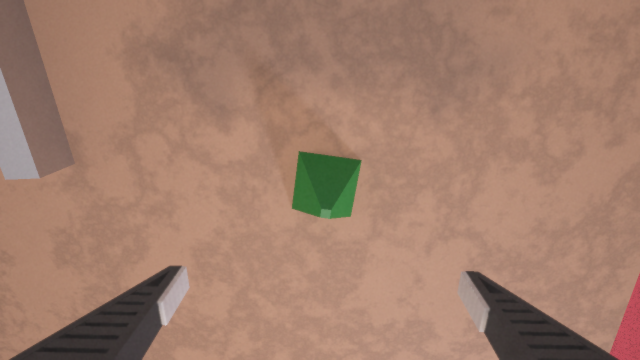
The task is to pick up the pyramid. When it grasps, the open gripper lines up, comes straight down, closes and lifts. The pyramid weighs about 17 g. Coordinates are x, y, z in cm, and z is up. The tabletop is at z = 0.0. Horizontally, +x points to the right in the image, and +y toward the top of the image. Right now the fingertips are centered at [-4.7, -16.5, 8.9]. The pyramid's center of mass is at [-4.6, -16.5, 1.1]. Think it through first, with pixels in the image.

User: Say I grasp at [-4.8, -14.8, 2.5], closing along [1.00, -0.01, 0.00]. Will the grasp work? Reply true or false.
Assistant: Open fingertips: [231, 170] and [413, 172]
Their height above the table: 2.5 cm
Way in: clear.
Between the pads: nothing. They close 0.4 cm to the side of it.
Answer: false
